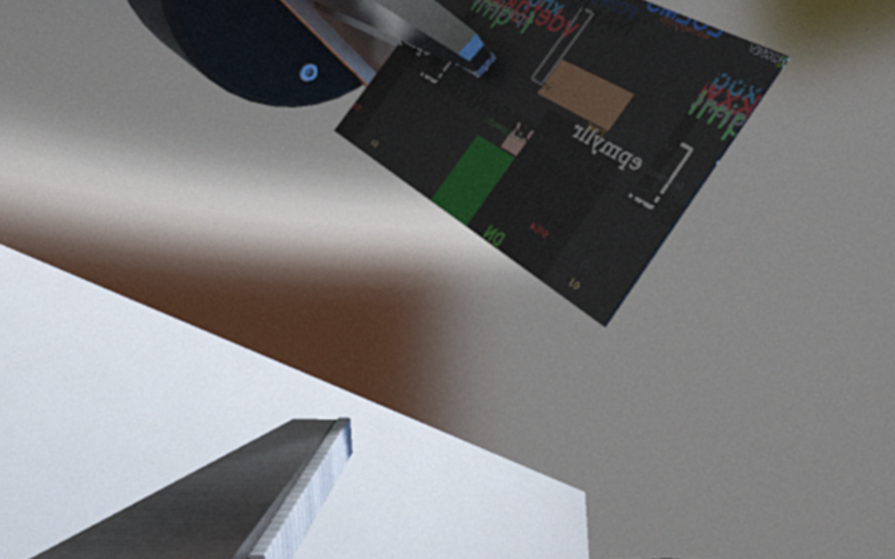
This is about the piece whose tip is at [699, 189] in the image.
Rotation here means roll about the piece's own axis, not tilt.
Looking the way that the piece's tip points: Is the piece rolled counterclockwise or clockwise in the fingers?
clockwise
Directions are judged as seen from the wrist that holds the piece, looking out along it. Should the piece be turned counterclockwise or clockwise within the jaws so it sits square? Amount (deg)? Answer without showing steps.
counterclockwise, 7°
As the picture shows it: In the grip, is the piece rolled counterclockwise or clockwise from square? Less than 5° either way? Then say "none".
counterclockwise
